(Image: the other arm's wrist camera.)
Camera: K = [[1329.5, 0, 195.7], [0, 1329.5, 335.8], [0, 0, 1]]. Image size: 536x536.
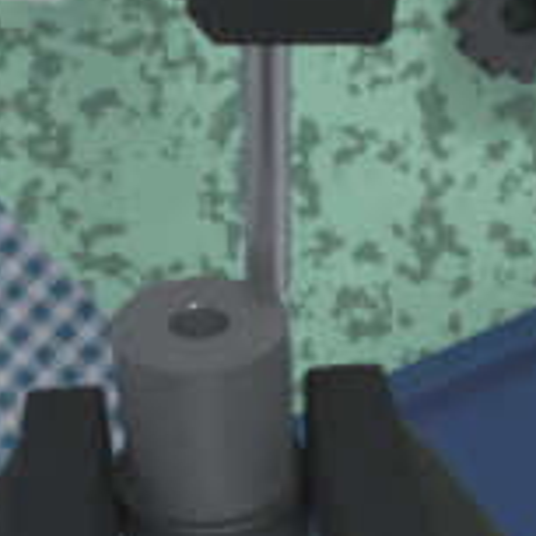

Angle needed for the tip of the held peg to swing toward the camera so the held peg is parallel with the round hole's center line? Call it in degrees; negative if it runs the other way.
0

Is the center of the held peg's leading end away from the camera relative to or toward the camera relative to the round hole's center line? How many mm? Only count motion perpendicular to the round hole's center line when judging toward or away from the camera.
4.8 mm away

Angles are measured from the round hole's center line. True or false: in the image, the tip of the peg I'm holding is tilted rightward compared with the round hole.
False

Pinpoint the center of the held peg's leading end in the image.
(268, 289)

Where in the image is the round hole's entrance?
(199, 321)

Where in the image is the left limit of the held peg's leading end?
(245, 290)

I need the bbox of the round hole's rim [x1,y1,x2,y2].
[168, 305, 230, 338]

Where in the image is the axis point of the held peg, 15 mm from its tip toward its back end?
(267, 150)

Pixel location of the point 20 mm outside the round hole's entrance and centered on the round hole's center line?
(183, 129)

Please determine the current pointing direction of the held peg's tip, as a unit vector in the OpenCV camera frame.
[0.03, 0.84, 0.54]

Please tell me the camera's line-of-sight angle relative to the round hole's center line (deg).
58

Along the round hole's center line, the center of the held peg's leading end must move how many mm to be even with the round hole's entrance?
0.2 mm

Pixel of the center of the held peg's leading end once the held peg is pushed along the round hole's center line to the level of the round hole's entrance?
(268, 291)
